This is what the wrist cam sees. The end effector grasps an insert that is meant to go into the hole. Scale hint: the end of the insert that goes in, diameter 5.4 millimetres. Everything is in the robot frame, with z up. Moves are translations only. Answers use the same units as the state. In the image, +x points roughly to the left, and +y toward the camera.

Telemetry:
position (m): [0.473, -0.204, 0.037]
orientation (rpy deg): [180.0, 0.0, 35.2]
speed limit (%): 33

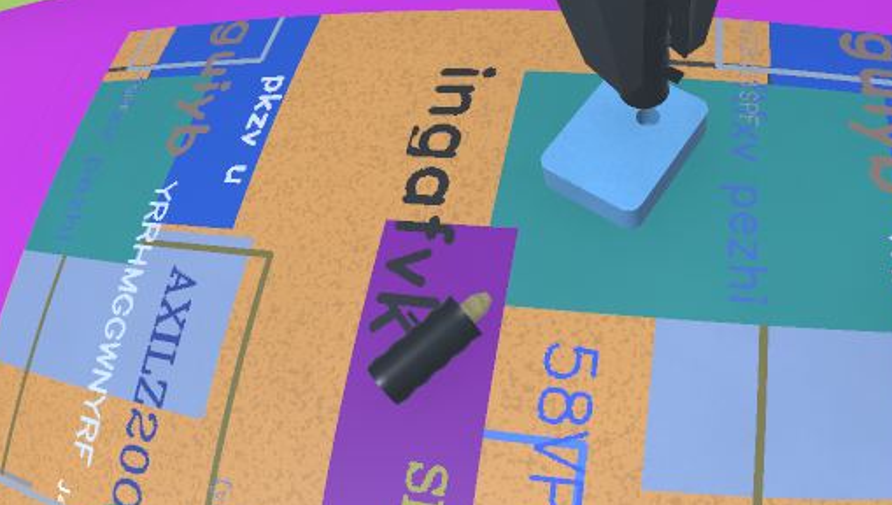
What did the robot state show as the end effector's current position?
[0.473, -0.204, 0.037]
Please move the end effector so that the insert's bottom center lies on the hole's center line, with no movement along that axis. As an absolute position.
[0.472, -0.207, 0.037]
